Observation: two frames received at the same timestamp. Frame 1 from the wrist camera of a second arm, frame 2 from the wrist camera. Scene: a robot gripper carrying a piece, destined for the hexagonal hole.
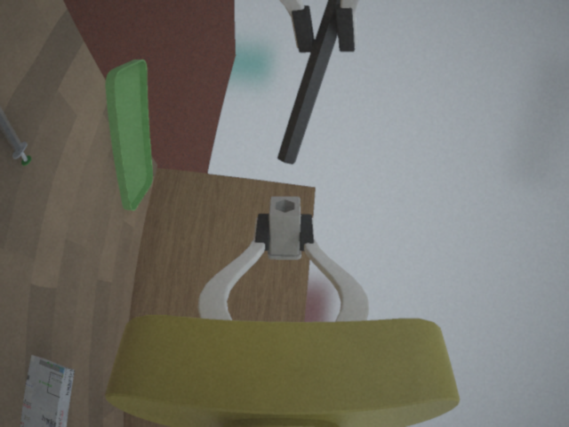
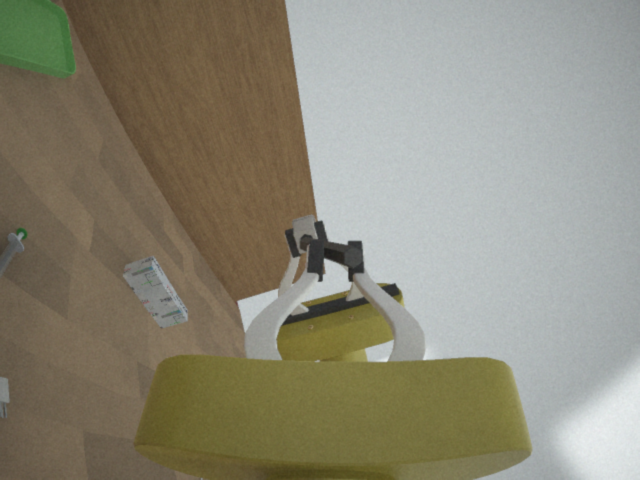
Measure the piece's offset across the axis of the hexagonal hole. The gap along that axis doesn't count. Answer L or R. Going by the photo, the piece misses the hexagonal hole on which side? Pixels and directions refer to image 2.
L
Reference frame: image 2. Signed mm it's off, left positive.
0.9 mm
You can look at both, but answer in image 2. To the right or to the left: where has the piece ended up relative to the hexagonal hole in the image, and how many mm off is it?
To the left, 0.9 mm
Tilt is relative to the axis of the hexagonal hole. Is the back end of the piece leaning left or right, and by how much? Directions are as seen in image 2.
Right, 13°
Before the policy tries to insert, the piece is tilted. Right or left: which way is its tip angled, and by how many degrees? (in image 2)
Left, 13 degrees
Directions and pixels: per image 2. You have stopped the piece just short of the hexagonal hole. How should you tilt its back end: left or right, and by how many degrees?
Left, 13°
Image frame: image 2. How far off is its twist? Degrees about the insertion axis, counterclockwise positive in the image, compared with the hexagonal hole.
-15
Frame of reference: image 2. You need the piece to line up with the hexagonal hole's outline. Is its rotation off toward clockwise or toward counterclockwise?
It's off toward clockwise.
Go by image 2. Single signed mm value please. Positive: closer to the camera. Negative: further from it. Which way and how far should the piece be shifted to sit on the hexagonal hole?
-5.9
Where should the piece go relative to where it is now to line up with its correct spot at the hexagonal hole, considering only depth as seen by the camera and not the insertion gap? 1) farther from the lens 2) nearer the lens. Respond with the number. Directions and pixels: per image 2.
1
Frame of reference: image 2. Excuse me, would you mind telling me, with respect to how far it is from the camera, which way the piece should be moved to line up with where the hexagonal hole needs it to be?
Farther from the camera
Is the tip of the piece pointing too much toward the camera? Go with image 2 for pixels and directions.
No
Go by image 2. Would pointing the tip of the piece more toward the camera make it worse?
No
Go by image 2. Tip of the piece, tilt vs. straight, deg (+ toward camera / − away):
-15°
